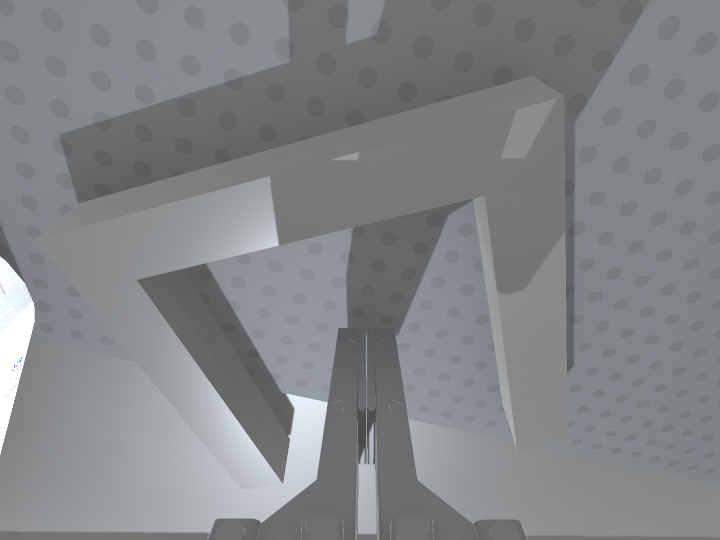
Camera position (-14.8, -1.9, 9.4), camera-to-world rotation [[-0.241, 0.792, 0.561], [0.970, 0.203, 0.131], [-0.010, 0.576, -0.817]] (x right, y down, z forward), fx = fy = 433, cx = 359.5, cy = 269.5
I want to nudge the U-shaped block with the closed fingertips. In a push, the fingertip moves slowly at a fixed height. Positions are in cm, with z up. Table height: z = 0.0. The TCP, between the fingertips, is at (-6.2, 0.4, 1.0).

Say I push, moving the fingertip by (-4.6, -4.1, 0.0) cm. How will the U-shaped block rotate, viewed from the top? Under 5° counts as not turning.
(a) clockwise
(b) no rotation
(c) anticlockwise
b

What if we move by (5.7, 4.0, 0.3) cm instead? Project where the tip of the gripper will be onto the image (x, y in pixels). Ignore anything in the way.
(435, 492)
